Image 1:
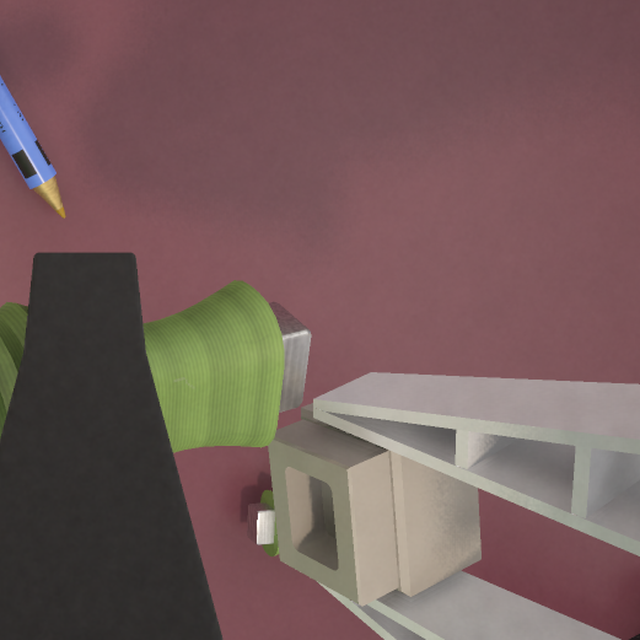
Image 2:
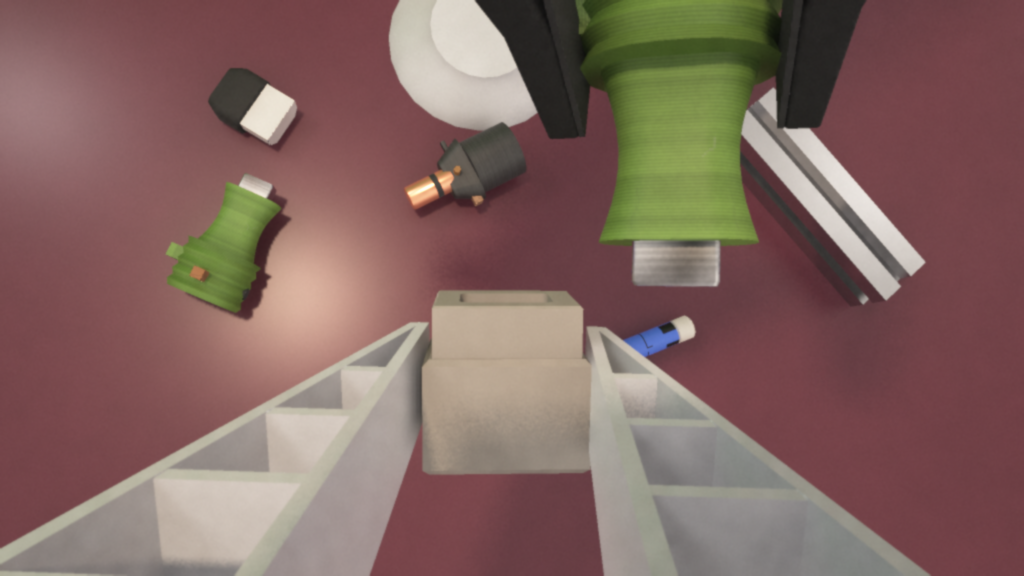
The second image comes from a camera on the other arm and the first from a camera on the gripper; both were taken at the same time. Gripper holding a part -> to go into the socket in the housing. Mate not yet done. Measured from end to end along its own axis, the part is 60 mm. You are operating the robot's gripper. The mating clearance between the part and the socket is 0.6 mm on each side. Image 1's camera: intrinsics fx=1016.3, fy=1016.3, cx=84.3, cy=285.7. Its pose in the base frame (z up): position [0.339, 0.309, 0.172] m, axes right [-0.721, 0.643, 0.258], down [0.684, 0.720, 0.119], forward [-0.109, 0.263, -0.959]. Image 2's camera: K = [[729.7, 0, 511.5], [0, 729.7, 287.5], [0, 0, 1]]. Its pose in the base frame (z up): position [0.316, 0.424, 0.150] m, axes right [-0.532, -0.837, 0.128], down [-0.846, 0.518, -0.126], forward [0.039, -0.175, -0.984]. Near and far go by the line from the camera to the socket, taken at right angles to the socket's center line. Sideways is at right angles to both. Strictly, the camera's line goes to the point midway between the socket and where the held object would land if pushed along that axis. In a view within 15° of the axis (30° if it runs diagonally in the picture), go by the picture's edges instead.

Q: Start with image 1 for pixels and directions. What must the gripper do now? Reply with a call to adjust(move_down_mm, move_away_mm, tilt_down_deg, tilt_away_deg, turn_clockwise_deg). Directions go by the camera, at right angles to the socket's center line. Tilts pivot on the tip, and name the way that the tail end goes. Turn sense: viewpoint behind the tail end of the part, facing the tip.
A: adjust(25.0, 15.4, 4, -6, -18)
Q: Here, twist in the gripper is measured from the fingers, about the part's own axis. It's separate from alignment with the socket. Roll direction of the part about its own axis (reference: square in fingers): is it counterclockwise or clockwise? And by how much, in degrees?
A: 0°
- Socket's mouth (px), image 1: [311, 518]
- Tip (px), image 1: [289, 353]
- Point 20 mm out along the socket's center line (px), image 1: [214, 562]
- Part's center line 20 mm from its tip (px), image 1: [175, 384]
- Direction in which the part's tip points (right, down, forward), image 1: [0.91, -0.20, 0.35]
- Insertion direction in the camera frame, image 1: [0.86, -0.24, 0.46]
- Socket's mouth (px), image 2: [505, 297]
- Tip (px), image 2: [676, 286]
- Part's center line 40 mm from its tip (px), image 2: [679, 53]
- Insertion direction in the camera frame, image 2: [-0.01, 0.99, 0.13]
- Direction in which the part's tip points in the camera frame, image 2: [-0.01, 1.00, -0.01]
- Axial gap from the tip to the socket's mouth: 2.2 mm
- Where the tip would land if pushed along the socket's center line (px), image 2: [675, 298]
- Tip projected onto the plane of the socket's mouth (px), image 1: [300, 349]
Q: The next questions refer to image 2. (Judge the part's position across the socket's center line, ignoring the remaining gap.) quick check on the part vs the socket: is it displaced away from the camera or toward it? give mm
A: away from the camera, 3.6 mm
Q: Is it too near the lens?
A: No
